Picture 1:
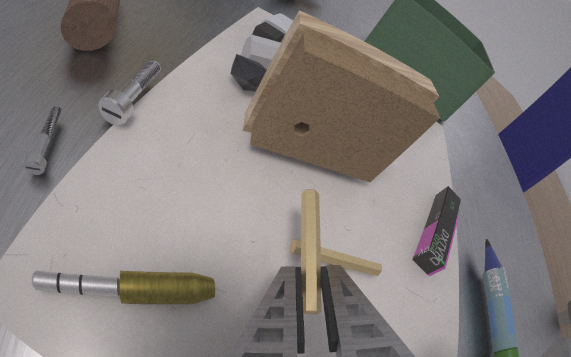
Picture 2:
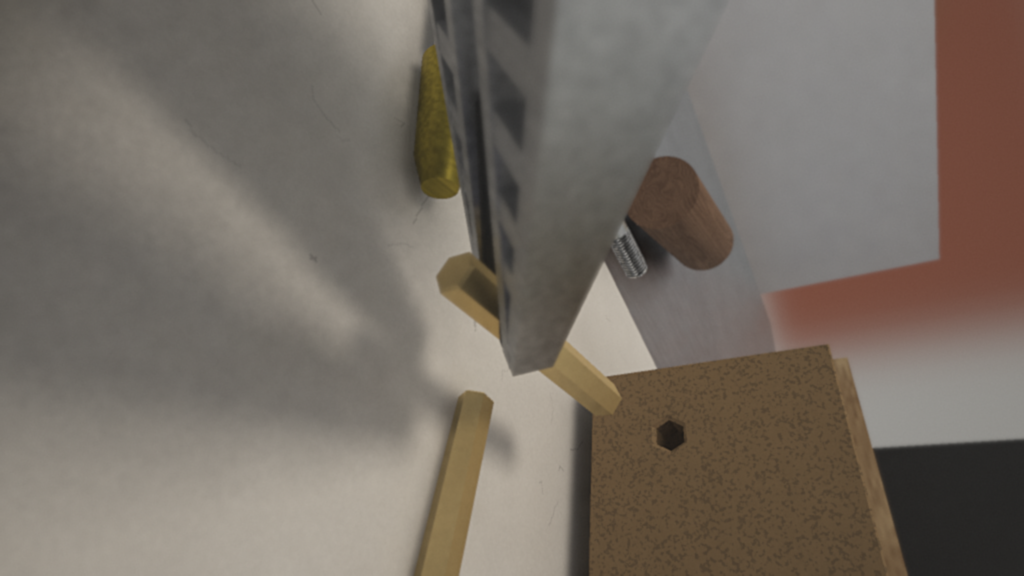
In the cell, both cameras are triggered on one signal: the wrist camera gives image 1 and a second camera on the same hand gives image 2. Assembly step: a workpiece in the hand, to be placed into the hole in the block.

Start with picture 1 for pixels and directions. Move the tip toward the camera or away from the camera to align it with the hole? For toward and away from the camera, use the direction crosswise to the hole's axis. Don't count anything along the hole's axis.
Toward
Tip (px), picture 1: (310, 193)
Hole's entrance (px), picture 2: (668, 434)
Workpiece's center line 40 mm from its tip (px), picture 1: (310, 298)
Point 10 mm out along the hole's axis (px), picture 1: (302, 146)

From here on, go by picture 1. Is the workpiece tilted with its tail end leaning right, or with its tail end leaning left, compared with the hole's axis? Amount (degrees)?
Left, 1°

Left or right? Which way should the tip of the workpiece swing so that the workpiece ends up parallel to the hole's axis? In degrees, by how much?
Left, 1°
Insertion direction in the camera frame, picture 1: [0.01, -0.80, 0.60]

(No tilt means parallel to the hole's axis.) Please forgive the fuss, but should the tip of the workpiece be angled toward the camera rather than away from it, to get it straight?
No

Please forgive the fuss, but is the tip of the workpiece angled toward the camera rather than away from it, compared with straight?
Yes
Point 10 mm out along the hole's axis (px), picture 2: (654, 418)
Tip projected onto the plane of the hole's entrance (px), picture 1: (307, 135)
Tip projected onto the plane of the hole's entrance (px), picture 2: (659, 452)
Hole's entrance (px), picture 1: (301, 129)
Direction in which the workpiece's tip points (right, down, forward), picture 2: [0.56, 0.51, 0.65]
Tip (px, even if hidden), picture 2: (606, 400)

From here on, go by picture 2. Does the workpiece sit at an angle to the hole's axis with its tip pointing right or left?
Right

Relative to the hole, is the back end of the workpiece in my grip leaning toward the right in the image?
No

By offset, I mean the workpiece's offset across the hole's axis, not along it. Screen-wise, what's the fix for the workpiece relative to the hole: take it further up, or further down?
Take it further up on the screen.

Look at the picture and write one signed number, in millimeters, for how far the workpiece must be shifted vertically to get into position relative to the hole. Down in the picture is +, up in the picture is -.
-3.7 mm
